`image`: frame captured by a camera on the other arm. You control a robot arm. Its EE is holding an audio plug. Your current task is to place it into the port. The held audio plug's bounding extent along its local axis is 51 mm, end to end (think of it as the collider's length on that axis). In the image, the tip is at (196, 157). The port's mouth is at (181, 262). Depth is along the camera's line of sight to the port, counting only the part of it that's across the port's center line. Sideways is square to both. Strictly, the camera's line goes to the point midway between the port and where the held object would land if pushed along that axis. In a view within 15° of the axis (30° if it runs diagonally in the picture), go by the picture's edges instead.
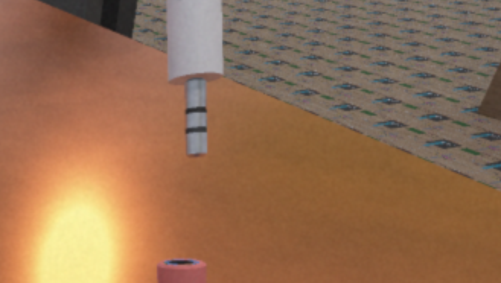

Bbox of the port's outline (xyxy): [168, 260, 194, 264]
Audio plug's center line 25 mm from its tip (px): (193, 17)
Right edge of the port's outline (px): (194, 262)
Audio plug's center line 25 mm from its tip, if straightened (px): (195, 12)
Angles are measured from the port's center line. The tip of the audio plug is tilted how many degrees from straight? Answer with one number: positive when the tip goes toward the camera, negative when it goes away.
+9°
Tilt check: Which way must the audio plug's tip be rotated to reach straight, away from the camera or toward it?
The tip must be rotated 9° away from the camera.
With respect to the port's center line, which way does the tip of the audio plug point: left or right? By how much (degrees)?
0°
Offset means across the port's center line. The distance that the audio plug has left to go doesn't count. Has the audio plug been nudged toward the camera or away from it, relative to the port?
Away from it
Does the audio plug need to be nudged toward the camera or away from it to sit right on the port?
Toward it
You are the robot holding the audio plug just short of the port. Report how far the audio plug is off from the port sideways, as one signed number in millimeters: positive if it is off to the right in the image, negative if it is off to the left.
+2.6 mm
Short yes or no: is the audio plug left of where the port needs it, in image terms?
No
